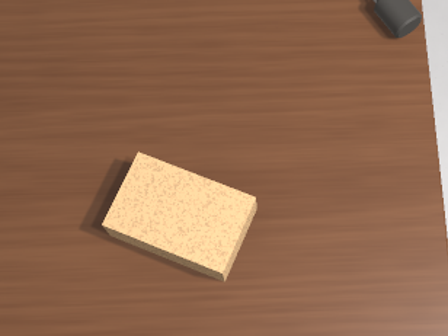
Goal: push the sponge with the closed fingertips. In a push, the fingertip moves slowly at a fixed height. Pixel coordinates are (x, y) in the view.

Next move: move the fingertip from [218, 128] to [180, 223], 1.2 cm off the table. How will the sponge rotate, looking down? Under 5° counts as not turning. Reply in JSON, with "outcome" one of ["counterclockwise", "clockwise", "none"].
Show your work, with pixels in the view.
In the view, it goes mostly down.
The center of mass is at [181, 217].
The push's line passes through the center of mass.
Pushing down, through the center of mass, slides it with almost no turn.
Answer: {"outcome": "none"}
